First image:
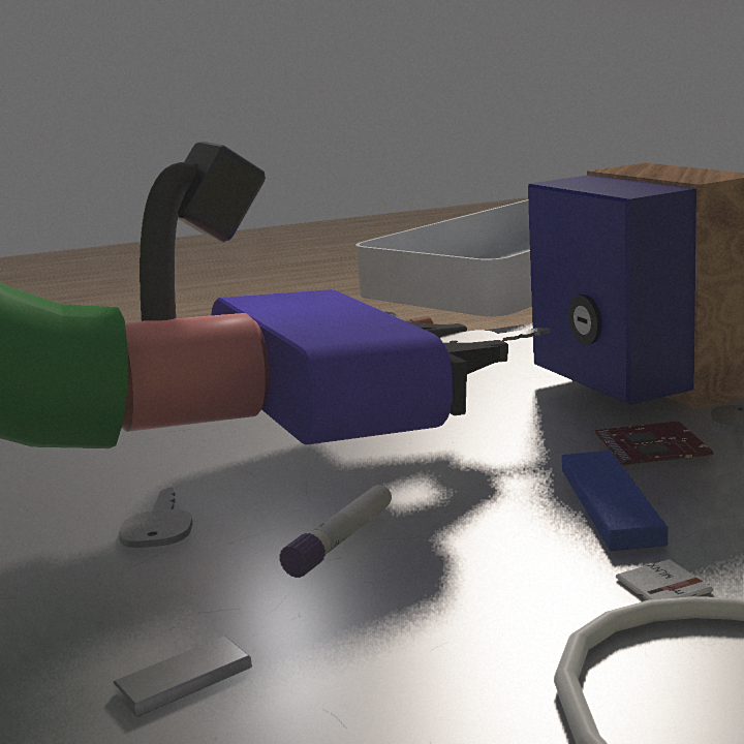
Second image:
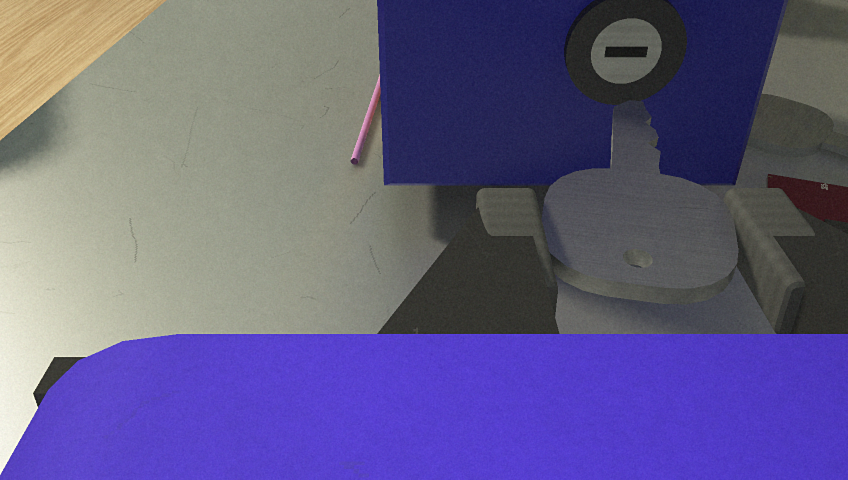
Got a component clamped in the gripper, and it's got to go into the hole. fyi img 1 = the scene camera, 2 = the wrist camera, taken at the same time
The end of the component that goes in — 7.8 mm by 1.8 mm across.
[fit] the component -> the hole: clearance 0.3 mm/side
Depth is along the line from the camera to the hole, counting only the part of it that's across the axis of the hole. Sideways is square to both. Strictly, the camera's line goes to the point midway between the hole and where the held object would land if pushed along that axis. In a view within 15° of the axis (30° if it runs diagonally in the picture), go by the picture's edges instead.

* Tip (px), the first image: (548,330)
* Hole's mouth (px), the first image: (582,320)
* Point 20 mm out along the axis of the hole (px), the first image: (546,327)
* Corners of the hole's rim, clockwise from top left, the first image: (577,316), (587,319), (587,324), (577,320)
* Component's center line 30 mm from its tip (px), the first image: (487,339)
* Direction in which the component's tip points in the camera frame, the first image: [0.97, -0.15, 0.19]
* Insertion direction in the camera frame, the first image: [0.91, -0.19, 0.38]
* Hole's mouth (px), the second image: (626,51)
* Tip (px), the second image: (635,105)
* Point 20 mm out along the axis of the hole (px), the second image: (648,100)
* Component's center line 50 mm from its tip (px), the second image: (636,284)
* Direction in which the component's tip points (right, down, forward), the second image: [0.20, -0.61, 0.77]
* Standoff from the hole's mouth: 17.8 mm
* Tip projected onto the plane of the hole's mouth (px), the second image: (616,62)
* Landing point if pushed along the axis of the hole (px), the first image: (580,324)
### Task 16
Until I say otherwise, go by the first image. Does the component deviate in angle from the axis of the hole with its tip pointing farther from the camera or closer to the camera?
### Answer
Closer
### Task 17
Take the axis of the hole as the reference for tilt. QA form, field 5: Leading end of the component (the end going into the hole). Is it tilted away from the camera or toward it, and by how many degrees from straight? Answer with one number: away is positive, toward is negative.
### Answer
-11°
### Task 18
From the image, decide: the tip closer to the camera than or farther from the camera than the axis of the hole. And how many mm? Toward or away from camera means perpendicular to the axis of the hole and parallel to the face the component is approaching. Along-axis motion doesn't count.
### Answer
Farther, 2.1 mm
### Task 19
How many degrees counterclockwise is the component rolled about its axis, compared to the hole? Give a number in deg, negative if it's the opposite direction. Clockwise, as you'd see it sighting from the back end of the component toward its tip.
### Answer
0
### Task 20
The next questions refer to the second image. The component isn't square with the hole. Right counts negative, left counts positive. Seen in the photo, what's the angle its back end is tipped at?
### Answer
10°
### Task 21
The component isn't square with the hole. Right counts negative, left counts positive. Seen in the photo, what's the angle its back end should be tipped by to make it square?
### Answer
-10°
